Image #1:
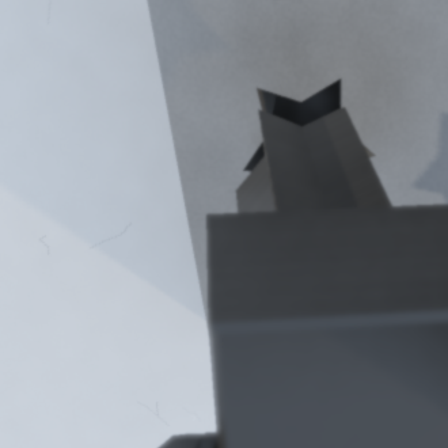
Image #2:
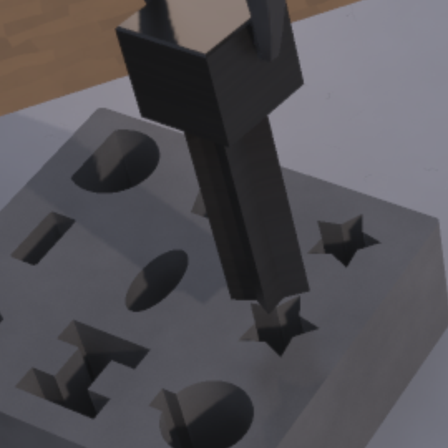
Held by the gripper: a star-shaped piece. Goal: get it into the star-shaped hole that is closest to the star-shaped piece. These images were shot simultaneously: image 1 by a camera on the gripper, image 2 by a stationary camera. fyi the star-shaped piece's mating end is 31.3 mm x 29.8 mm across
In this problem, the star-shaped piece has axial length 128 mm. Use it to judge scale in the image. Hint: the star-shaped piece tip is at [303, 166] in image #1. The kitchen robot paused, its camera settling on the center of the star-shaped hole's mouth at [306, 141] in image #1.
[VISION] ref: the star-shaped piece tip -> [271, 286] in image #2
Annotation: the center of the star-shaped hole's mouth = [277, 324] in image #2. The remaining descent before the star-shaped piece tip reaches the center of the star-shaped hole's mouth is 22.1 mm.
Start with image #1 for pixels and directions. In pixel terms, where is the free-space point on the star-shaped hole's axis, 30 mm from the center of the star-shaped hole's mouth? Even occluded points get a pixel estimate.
[304, 170]
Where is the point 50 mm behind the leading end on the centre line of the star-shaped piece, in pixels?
[325, 245]
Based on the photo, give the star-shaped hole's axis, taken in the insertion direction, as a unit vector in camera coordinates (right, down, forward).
[-0.05, -0.43, 0.90]
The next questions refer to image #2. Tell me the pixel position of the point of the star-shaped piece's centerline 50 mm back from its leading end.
[245, 187]
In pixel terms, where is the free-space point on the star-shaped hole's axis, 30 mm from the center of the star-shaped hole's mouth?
[265, 274]
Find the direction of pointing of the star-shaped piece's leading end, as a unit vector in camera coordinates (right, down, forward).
[0.11, 0.73, 0.67]
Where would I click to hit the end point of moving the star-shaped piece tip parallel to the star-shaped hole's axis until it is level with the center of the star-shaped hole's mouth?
[280, 323]
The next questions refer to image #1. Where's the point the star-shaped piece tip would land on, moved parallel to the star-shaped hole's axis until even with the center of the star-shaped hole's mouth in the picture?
[304, 145]
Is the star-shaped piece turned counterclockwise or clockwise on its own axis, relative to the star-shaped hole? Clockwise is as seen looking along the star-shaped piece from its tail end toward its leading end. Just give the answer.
clockwise
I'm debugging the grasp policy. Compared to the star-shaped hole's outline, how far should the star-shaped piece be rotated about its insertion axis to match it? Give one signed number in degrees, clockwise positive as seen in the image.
-6°
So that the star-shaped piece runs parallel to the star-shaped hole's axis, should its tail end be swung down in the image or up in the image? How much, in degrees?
up, 4°
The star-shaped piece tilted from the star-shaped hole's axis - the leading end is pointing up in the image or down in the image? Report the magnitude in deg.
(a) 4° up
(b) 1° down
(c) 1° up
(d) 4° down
a
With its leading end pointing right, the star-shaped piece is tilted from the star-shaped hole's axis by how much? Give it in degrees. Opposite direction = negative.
-6
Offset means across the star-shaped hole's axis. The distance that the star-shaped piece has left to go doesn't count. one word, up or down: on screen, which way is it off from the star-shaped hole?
down
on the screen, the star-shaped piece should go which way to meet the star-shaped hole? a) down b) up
b
